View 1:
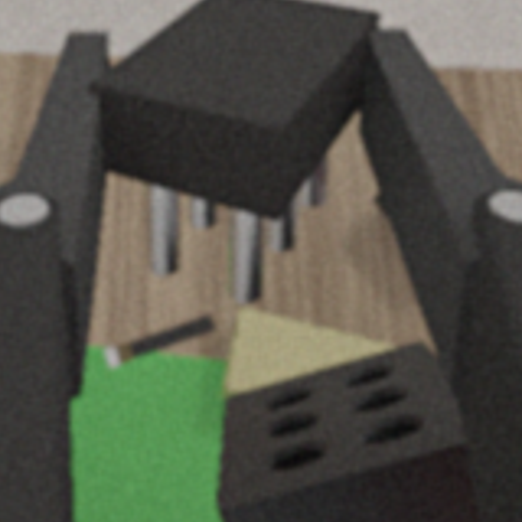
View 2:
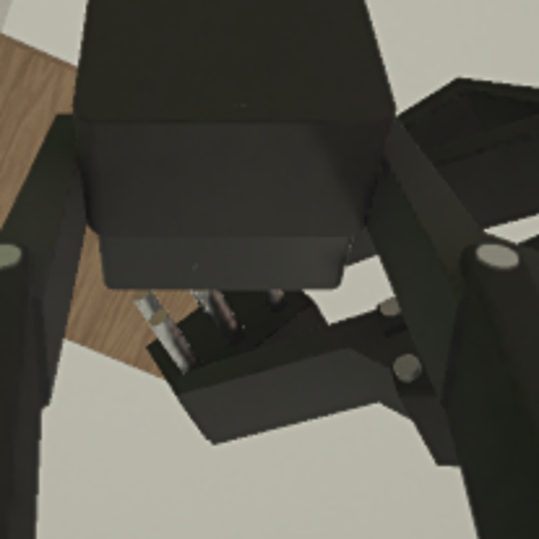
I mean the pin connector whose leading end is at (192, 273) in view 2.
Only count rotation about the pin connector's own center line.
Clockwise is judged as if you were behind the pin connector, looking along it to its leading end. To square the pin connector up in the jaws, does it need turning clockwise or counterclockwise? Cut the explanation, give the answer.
Counterclockwise

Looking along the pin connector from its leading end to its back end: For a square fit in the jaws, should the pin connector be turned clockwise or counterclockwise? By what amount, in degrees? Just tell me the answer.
Clockwise, 28°

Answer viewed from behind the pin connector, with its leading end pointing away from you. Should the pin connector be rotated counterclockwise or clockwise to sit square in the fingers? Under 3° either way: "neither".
Counterclockwise
